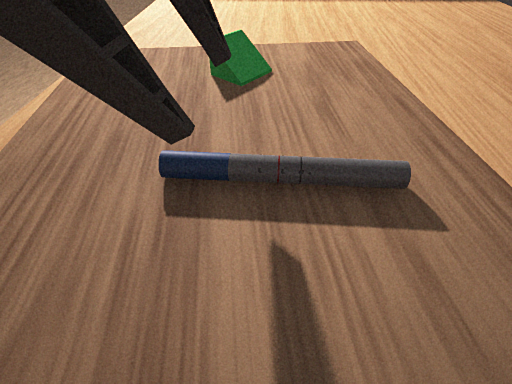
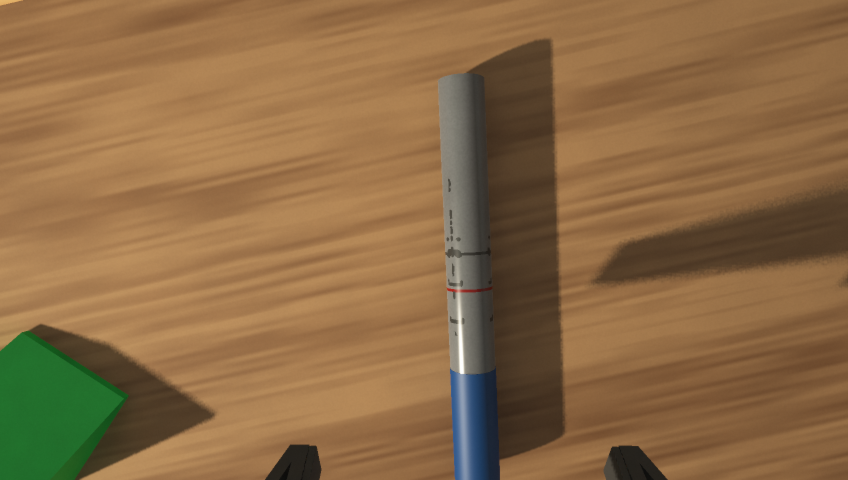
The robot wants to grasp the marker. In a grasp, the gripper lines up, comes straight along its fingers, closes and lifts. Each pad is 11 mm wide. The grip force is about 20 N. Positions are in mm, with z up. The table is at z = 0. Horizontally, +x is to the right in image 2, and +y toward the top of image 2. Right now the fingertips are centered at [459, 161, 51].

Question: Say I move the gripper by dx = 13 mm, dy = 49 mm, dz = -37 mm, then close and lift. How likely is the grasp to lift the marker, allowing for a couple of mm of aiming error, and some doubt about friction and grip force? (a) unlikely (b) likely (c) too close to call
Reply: c

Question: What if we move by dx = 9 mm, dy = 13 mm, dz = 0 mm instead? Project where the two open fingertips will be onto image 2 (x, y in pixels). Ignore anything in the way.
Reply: [353, 410] and [642, 411]
